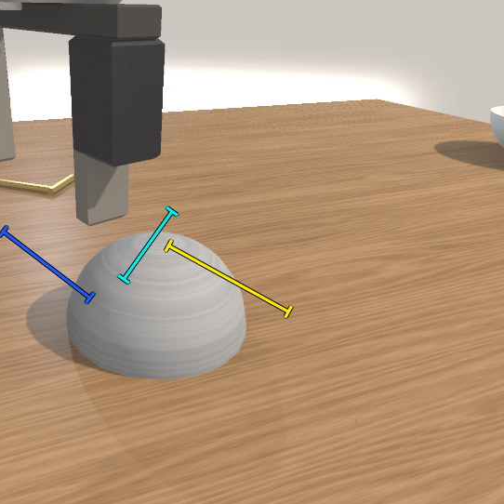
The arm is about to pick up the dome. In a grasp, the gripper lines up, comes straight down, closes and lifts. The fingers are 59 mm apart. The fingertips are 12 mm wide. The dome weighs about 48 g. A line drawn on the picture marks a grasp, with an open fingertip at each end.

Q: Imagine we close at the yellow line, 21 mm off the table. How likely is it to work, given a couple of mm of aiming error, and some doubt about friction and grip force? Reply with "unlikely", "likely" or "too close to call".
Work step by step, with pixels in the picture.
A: Open fingertips: (168, 245) and (288, 311)
Way in: a finger hits the dome at (157, 233).
Answer: unlikely
